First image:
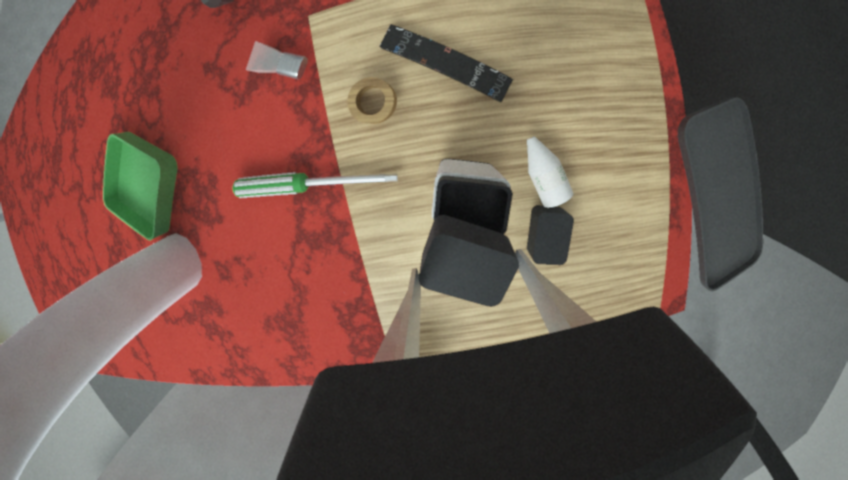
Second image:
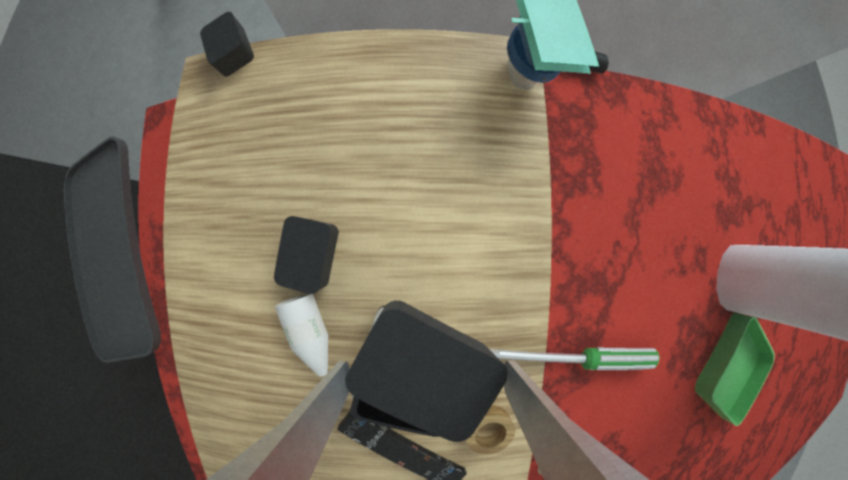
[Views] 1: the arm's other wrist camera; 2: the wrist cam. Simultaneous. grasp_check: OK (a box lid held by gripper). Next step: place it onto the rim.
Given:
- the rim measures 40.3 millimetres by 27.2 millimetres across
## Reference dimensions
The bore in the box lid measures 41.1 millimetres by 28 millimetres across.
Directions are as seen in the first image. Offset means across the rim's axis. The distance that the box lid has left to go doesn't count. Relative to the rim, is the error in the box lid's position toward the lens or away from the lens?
Away from the lens
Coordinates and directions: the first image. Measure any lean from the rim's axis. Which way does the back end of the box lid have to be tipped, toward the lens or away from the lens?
Toward the lens
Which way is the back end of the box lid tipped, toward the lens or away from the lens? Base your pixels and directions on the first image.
Away from the lens
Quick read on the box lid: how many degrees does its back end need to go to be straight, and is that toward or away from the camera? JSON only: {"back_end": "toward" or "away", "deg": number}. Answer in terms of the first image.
{"back_end": "toward", "deg": 5.3}
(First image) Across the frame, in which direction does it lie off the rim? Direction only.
left
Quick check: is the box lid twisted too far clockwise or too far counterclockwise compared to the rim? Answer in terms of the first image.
clockwise
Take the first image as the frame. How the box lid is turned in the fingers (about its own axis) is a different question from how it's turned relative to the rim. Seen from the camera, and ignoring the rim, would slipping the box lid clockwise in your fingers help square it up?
No
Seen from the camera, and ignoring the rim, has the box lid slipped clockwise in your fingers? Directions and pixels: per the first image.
Yes
